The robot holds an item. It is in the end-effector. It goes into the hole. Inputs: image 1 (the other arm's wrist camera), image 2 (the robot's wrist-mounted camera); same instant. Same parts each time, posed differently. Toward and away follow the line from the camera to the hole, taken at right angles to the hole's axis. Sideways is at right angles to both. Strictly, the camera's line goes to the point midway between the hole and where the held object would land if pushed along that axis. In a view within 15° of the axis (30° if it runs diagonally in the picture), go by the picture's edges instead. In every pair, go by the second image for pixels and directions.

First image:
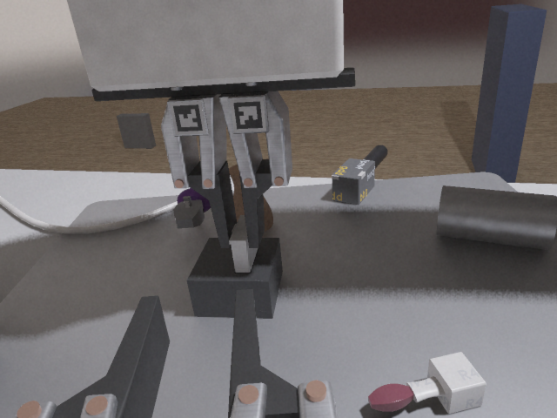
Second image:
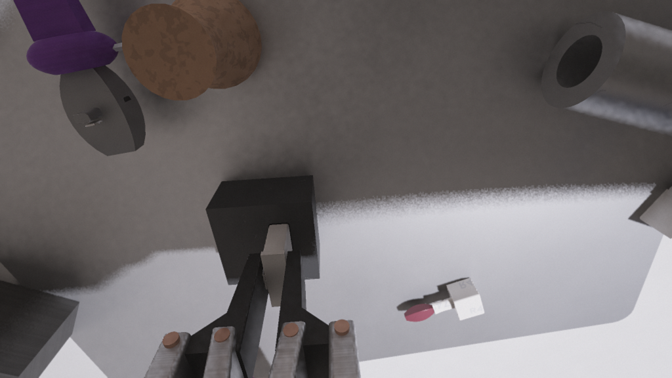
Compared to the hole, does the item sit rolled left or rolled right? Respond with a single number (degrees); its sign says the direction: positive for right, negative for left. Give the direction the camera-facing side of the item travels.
0

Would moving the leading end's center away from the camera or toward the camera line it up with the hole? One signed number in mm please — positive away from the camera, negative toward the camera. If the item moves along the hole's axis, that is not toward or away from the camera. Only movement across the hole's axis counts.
0.0

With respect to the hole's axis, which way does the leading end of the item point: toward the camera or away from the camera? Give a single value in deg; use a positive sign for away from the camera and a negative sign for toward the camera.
0

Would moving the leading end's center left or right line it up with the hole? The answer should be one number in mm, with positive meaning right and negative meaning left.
0.0
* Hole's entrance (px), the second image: (282, 247)

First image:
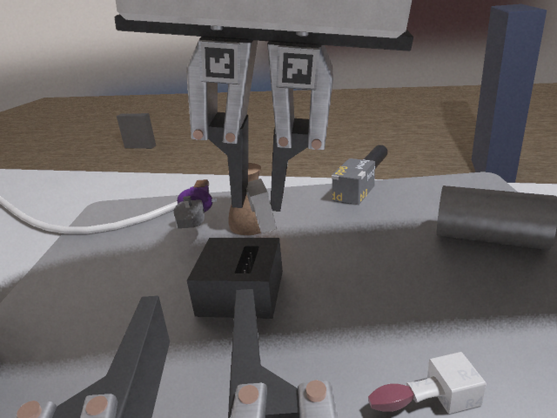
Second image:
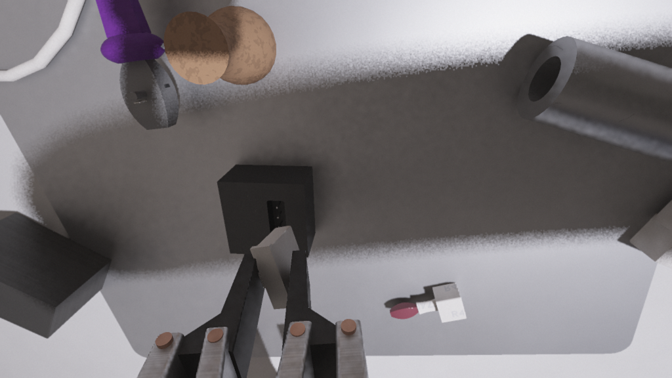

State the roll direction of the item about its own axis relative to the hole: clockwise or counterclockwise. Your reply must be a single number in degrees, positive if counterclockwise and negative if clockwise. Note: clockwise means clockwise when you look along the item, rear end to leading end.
18

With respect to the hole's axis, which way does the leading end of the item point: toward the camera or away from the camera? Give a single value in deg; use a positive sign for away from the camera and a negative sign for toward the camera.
1

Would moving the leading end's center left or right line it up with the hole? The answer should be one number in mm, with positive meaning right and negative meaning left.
-12.3
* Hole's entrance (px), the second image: (277, 224)

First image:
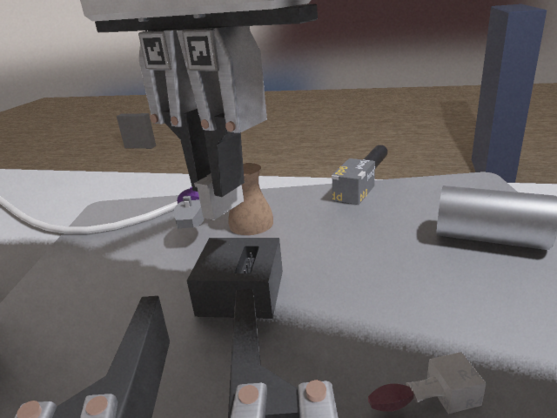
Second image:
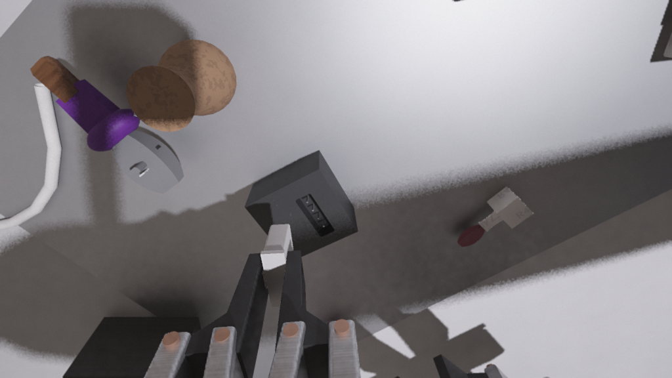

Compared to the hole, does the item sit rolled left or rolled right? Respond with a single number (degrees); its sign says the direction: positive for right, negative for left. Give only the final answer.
25

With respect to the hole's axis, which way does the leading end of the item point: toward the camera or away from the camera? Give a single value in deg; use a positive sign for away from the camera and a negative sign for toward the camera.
1

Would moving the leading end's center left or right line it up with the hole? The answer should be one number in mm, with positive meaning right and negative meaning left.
14.2
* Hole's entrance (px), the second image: (315, 216)

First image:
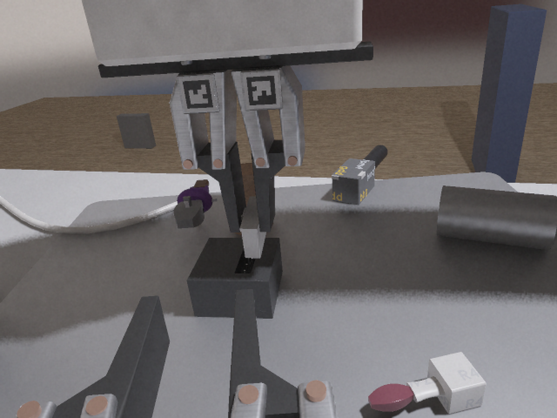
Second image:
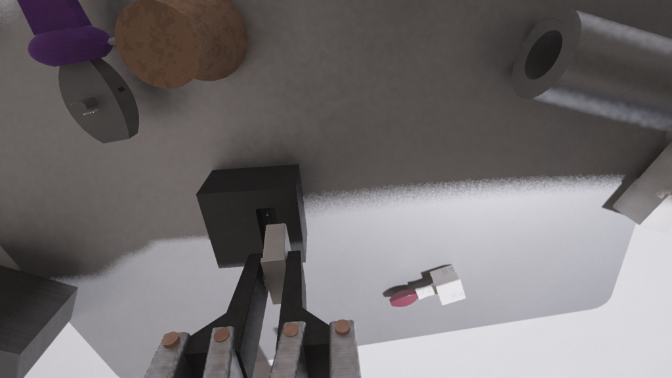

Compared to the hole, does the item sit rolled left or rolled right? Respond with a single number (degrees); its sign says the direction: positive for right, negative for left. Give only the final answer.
0

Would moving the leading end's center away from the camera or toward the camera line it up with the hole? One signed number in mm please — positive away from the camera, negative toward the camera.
2.6

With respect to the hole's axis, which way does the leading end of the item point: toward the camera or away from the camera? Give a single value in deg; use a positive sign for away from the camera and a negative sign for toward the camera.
-8

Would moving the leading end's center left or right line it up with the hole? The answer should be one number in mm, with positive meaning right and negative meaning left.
-6.1
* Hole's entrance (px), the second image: (269, 232)

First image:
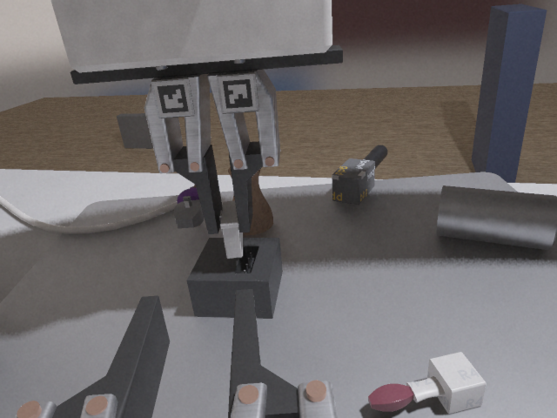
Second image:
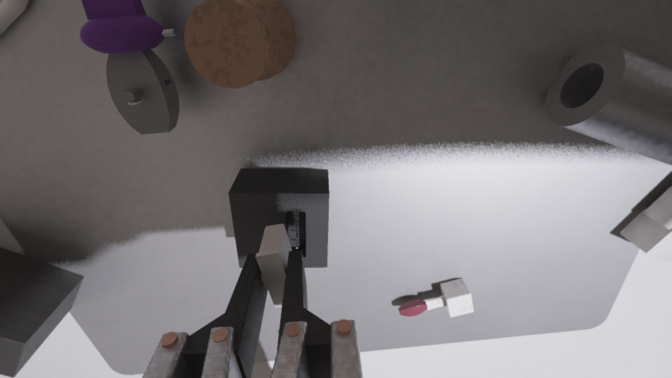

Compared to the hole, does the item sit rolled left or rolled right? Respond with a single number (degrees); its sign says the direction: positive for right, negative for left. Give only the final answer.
-12

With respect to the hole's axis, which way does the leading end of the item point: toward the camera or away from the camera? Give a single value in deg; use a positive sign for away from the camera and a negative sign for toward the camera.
0

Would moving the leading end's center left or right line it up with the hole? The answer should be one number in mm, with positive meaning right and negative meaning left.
5.8
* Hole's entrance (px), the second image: (296, 235)
